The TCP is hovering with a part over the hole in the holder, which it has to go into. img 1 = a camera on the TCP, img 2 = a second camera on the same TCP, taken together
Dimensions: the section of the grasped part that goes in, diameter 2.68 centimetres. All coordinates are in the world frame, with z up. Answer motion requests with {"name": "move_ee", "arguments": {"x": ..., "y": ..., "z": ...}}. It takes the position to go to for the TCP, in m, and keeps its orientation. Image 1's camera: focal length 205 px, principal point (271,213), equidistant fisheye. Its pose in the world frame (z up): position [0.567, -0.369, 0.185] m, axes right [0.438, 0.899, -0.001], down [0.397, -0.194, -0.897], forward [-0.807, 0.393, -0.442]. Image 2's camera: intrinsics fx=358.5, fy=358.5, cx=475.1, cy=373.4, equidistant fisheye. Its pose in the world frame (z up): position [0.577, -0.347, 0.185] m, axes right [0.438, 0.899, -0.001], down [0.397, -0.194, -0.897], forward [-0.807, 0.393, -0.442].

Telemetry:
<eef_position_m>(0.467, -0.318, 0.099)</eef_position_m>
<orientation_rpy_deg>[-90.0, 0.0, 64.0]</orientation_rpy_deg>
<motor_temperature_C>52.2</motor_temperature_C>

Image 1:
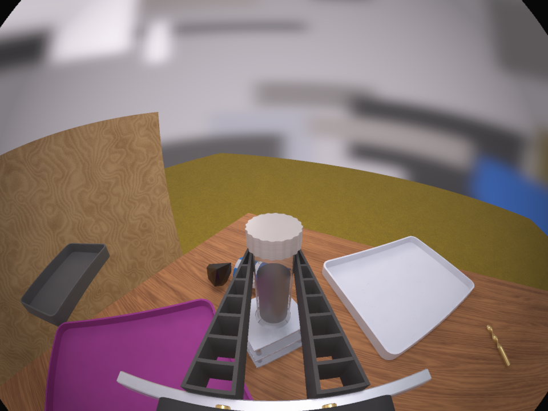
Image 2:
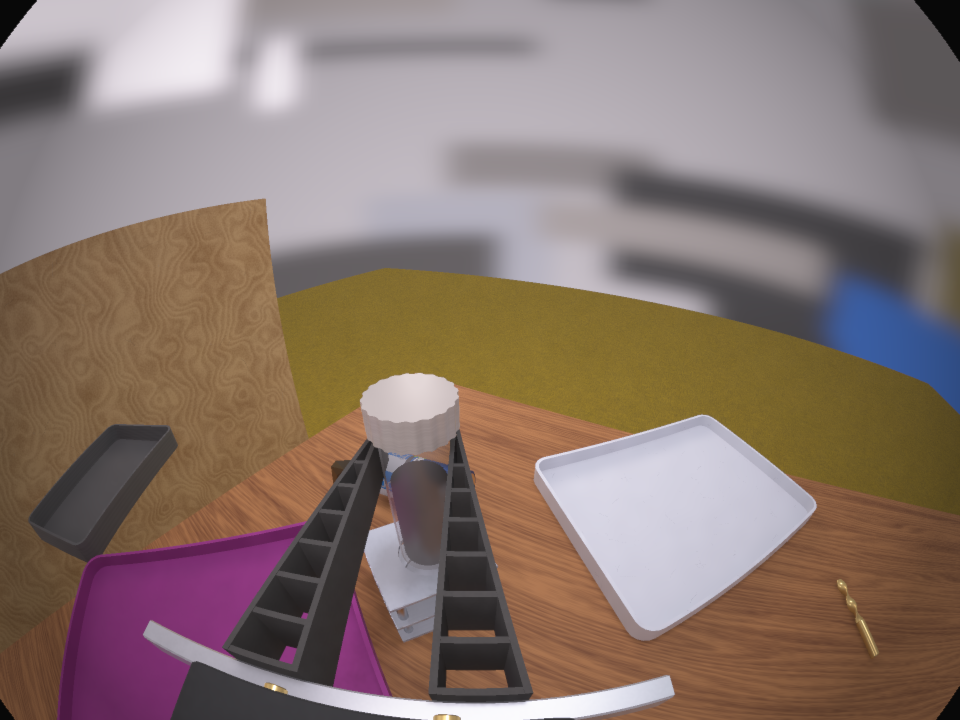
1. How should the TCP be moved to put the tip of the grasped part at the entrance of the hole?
{"name": "move_ee", "arguments": {"x": 0.467, "y": -0.318, "z": 0.097}}
